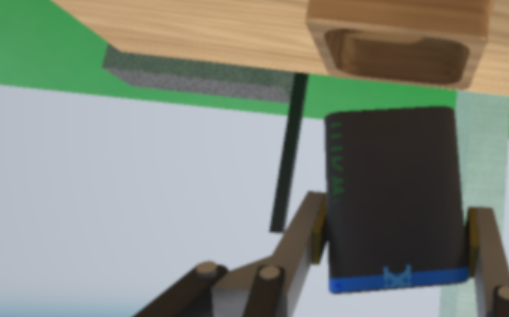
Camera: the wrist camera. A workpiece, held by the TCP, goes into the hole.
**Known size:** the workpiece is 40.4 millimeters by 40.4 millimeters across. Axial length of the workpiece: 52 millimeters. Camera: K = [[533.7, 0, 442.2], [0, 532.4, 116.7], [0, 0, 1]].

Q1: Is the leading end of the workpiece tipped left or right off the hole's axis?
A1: Left

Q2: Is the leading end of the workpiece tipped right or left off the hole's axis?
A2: Left

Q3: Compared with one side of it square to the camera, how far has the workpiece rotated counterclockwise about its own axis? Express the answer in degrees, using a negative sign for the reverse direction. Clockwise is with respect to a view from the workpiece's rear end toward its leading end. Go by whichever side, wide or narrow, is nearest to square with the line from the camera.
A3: 1
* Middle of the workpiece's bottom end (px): (391, 122)
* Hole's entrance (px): (398, 60)
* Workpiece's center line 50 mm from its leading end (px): (399, 277)
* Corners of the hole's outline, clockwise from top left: (319, 25), (473, 42), (458, 86), (338, 74)
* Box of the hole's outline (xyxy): [319, 25, 473, 86]
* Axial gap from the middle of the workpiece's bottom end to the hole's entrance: 22 mm
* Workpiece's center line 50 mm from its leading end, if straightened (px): (373, 277)
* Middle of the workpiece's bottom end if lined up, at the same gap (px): (391, 121)
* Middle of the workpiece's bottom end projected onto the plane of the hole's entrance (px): (398, 61)
